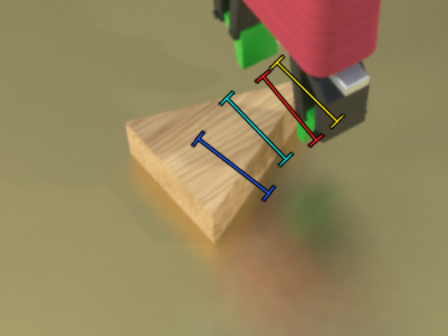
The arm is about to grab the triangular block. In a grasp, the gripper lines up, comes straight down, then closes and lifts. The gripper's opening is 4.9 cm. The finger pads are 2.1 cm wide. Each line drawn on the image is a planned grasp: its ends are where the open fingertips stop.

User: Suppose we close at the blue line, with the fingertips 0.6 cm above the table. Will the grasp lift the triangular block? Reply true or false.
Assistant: false
